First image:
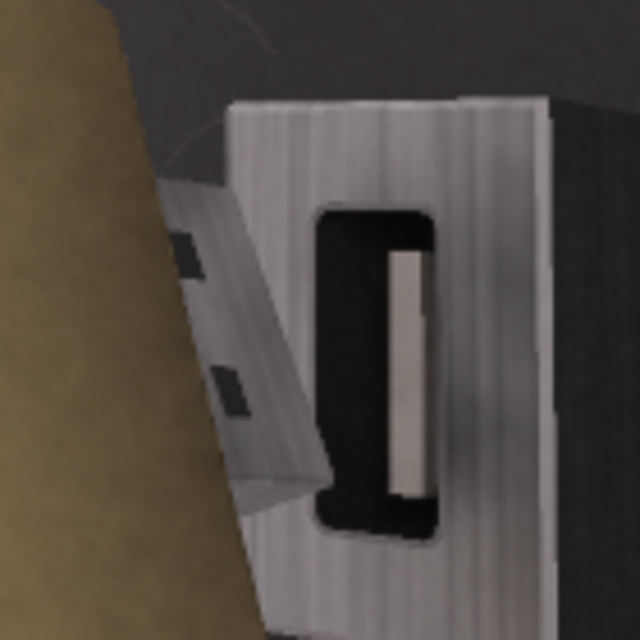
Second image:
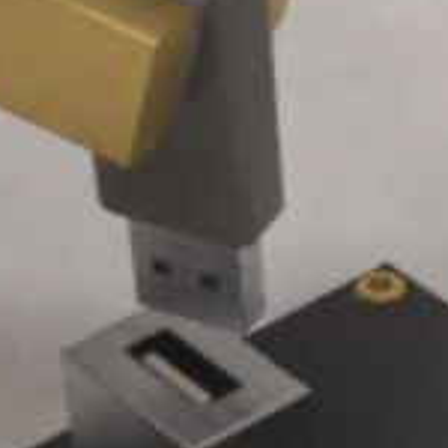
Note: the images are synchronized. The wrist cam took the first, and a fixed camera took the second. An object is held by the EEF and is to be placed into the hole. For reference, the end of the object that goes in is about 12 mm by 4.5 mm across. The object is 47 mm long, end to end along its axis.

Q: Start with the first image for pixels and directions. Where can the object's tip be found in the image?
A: (237, 350)
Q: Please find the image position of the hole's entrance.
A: (375, 370)
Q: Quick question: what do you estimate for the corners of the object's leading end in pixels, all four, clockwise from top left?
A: (144, 228), (235, 186), (340, 484), (239, 520)
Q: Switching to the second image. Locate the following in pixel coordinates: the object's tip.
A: (201, 308)
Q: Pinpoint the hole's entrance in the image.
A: (183, 367)
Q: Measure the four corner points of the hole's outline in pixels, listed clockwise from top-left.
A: (122, 349), (166, 327), (245, 386), (201, 409)
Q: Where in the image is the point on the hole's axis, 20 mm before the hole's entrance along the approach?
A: (165, 196)
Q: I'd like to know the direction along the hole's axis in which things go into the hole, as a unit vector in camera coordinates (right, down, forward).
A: [0.06, 0.75, 0.66]
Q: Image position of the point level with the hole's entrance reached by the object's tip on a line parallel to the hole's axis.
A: (206, 359)
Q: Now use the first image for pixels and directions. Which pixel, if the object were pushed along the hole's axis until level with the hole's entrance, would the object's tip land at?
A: (321, 352)
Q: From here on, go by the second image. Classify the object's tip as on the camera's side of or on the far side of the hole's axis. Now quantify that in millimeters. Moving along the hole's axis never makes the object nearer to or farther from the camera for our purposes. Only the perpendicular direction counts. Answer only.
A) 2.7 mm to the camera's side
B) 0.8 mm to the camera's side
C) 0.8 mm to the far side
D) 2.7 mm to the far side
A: C
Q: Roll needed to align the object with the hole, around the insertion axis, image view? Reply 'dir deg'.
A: cw 23
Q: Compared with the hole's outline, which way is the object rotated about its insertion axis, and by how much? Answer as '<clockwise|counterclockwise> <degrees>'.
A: counterclockwise 23
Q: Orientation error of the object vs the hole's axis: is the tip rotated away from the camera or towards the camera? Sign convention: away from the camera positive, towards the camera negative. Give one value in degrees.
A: 3
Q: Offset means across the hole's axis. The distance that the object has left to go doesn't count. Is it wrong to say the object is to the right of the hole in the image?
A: No
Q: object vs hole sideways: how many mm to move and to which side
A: 2.3 mm, left
